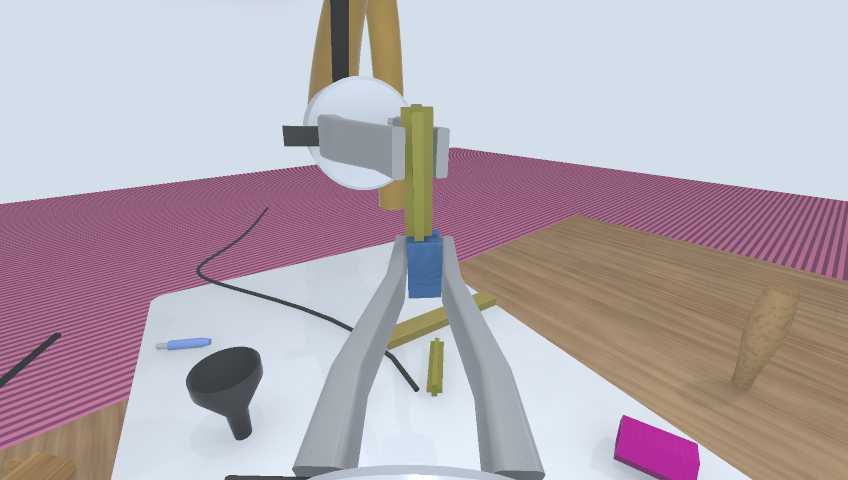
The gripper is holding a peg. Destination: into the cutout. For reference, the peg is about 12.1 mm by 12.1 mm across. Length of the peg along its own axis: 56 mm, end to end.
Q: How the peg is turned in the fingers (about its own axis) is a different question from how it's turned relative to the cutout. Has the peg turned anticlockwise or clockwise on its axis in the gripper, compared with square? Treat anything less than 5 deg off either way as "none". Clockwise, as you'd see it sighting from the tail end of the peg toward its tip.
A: clockwise
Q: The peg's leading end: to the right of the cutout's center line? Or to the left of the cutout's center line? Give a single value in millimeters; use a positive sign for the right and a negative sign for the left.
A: -2.4
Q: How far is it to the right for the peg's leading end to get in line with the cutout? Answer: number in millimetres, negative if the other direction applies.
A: 2.4
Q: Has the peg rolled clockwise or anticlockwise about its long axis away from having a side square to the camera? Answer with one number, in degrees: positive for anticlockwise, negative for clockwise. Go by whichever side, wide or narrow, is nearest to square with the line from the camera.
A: 2
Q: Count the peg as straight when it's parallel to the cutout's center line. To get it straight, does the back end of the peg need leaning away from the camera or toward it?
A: Away from the camera
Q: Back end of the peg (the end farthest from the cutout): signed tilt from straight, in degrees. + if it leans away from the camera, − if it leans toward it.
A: -9°
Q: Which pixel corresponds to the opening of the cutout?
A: (423,236)
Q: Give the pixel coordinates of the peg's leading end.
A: (418,233)
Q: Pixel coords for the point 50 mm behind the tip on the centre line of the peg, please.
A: (416,123)
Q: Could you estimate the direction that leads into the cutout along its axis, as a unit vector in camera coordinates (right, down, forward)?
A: [0.01, 0.90, 0.43]
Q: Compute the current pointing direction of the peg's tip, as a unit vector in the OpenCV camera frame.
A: [0.00, 0.83, 0.56]
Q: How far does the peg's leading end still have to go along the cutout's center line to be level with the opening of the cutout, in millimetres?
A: 1.3 mm
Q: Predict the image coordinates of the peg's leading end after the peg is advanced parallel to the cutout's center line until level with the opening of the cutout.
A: (418,236)
